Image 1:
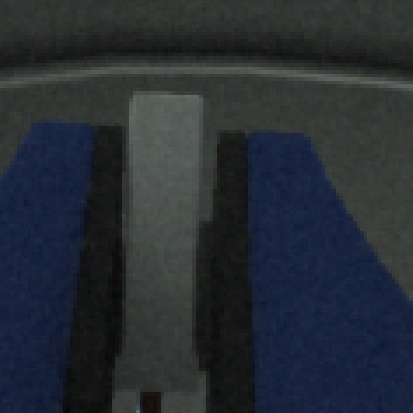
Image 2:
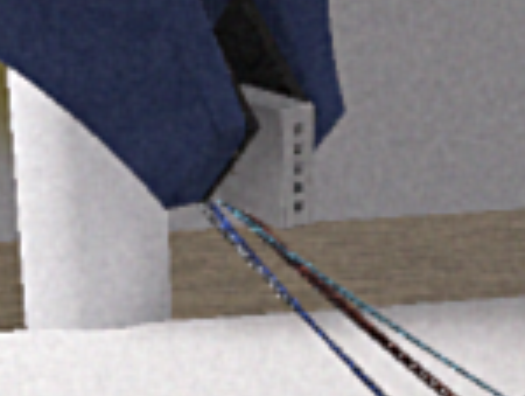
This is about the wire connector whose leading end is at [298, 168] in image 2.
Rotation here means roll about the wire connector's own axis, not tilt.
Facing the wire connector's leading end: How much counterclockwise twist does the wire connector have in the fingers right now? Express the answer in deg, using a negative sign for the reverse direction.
3
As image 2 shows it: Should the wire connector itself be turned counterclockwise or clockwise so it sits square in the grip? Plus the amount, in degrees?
clockwise, 3 degrees
